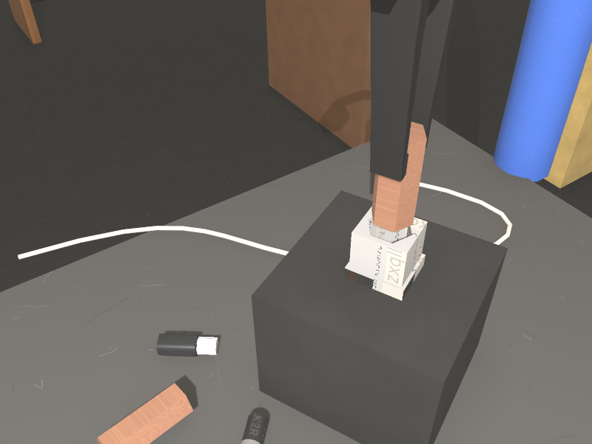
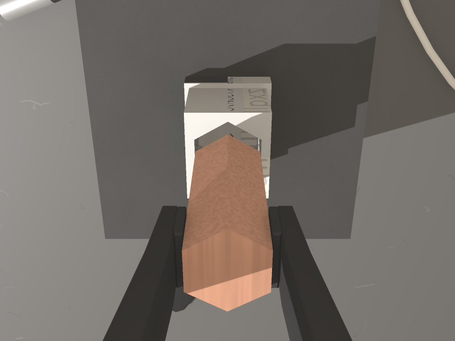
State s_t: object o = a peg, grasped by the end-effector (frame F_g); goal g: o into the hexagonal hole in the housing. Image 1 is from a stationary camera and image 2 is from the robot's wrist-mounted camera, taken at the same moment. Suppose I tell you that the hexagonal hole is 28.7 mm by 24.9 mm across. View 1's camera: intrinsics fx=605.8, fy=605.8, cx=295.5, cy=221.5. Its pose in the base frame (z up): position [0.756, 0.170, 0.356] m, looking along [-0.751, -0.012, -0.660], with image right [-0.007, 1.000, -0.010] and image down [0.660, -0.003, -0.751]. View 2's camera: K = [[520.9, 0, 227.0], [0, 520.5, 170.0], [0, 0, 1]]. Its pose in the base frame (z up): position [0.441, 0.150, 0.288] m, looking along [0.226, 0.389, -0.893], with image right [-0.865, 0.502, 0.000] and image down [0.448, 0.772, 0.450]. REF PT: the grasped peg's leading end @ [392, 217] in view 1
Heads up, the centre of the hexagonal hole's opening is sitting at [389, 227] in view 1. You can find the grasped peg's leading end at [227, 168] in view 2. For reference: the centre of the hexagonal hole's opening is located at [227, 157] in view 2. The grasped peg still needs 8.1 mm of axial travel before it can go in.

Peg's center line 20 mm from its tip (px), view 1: [395, 190]
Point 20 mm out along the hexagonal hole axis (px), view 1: [393, 201]
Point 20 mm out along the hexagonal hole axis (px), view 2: [227, 182]
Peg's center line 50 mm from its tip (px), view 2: [227, 249]
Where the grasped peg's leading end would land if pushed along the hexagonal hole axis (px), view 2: [227, 158]
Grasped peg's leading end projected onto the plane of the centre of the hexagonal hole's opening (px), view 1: [390, 227]
